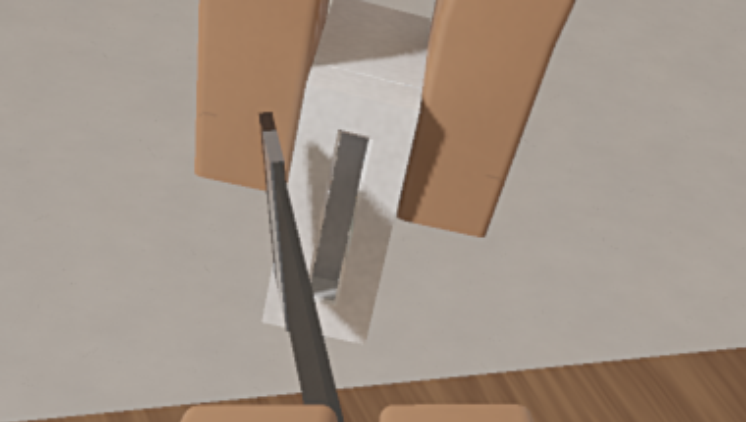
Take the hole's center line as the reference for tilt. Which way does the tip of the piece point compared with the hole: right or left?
Left
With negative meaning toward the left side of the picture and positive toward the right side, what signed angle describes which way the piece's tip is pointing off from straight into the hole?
-12°
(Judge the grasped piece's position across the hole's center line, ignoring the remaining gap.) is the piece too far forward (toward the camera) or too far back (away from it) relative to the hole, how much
too far forward, 2 mm
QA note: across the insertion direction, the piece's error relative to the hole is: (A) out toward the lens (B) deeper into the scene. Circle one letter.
A
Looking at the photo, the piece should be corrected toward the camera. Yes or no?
No
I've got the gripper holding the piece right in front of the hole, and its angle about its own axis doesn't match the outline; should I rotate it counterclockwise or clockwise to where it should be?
Rotate it 14° clockwise.
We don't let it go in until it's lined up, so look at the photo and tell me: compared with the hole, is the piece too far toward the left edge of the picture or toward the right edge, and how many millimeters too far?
Toward the left edge, 6 mm
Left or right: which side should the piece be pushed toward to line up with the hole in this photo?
right
